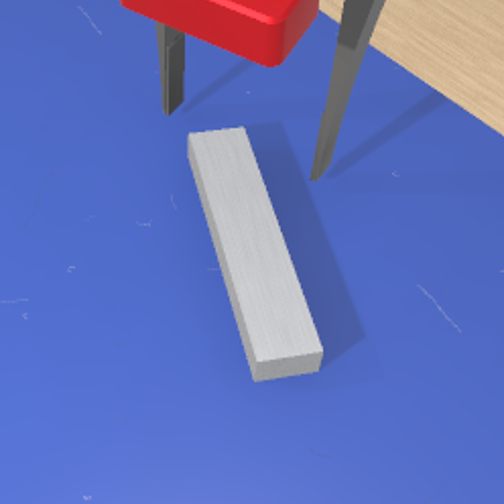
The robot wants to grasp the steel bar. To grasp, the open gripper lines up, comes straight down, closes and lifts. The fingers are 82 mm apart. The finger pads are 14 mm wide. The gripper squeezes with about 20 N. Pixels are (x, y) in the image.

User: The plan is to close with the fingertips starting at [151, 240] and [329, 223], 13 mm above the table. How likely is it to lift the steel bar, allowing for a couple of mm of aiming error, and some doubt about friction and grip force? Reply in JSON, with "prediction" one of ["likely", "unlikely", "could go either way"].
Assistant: {"prediction": "could go either way"}
